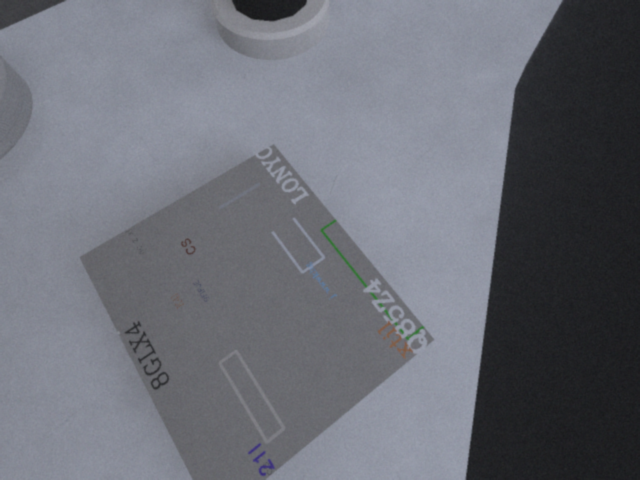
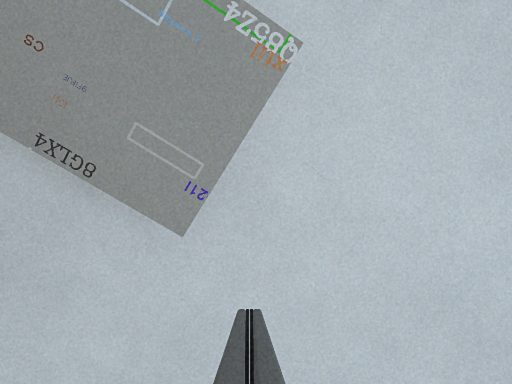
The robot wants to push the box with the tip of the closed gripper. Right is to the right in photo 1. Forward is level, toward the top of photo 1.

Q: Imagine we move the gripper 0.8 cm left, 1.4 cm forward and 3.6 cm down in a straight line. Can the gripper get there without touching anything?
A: Yes.
